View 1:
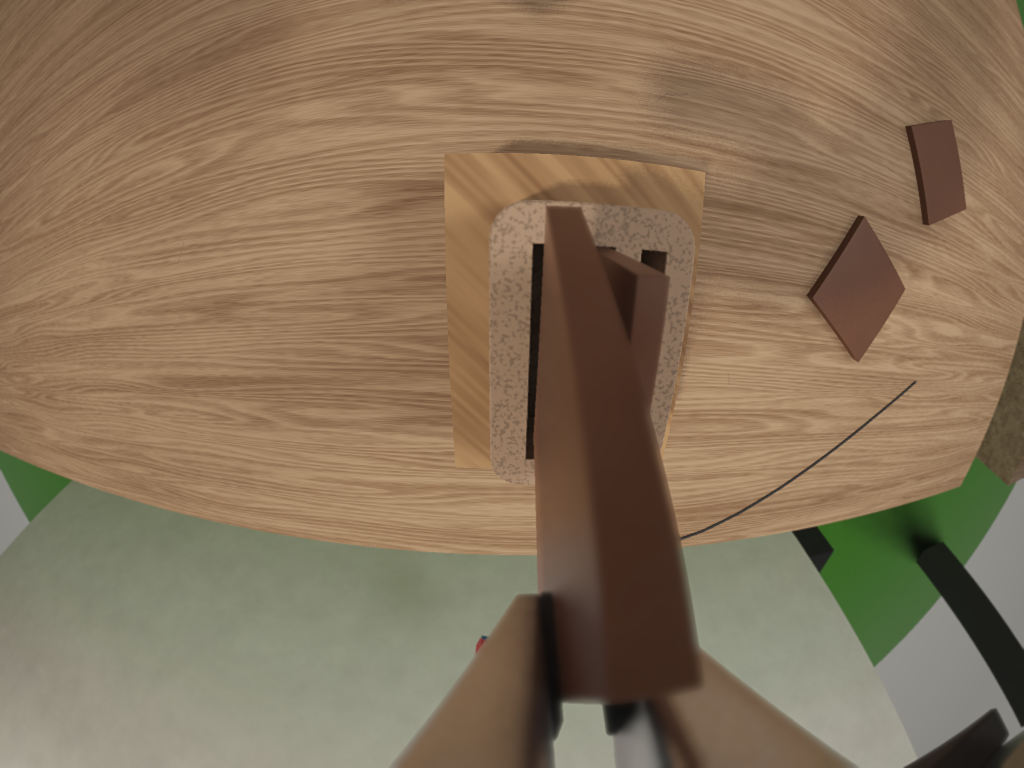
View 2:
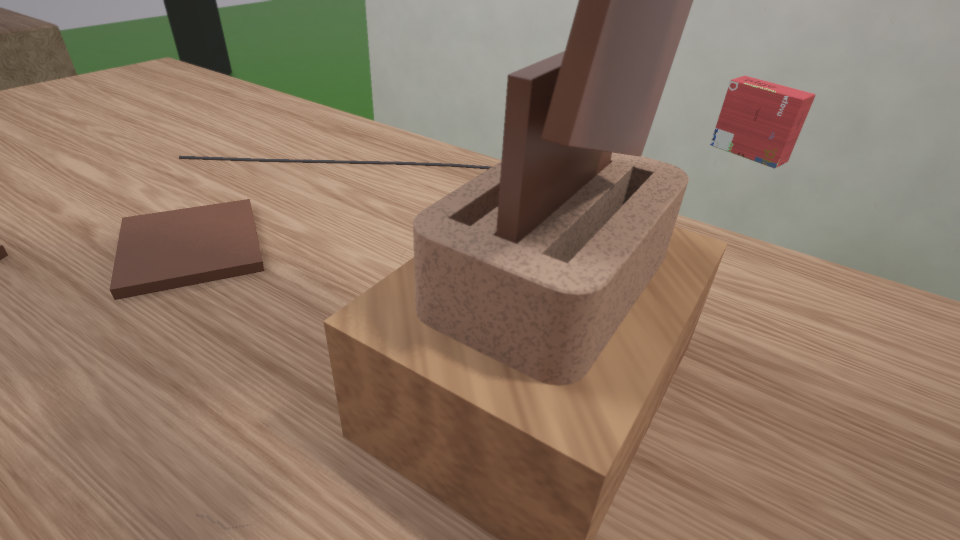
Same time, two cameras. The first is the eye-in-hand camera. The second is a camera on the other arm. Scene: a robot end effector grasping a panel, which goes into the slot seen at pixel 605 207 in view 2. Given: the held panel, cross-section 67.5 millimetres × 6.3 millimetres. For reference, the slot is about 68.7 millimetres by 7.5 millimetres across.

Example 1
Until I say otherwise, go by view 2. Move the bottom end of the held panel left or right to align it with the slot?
right

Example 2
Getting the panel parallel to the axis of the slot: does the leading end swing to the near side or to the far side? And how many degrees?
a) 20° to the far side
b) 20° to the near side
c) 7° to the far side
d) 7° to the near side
a

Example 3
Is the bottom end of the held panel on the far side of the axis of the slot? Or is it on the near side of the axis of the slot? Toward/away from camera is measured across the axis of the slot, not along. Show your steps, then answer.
View 2: leading end at (601, 149), slot at (605, 207)
View 1: leading end at (552, 346), slot at (542, 362)
Let g be the gap along the axis, d the offset away from view 2's camera, and s the offset to the right in view 2
s ≈ -4.3 mm
In view 2 it looks 14.5 mm out along the axis: 0.89 g + 0.46 d + 0.01 s = 14.5
In view 1 it looks -3.2 mm out along the axis: 0.38 g + 0.92 d + 0.09 s = -3.2
Solving: g = 22.8 mm, d = -12.5 mm
Final answer: near side

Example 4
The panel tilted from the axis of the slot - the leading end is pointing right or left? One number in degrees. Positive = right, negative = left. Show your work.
Leading end at (601, 149)
30 mm back along its center line: (638, 27)
If it were straight, that would be at (624, 25)
The difference has a component of 14.2 px right
At about 4.31 px/mm, that's 14.2 / 4.31 = 3.3 mm
Its tail end leans asin(3.3 / 30) = 6° that way, so its leading end points left
Final answer: -6

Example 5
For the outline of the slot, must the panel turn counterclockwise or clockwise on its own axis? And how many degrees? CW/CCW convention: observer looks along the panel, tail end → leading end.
1° clockwise

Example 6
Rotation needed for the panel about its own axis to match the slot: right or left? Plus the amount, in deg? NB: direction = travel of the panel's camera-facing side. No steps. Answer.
1° left
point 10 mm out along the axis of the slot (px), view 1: (544, 376)
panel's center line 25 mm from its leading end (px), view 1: (561, 434)
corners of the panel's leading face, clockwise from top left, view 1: (545, 205), (580, 206), (555, 436), (533, 436)
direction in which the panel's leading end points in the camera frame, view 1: [0.01, -0.72, 0.70]
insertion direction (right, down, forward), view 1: [0.00, -0.42, 0.91]
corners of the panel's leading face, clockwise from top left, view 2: (540, 138), (622, 151), (641, 156), (568, 146)
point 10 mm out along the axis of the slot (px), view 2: (611, 176)
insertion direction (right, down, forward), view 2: [-0.04, 0.81, 0.59]
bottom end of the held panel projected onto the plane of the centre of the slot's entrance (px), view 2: (586, 224)
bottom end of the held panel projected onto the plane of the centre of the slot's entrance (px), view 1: (545, 319)
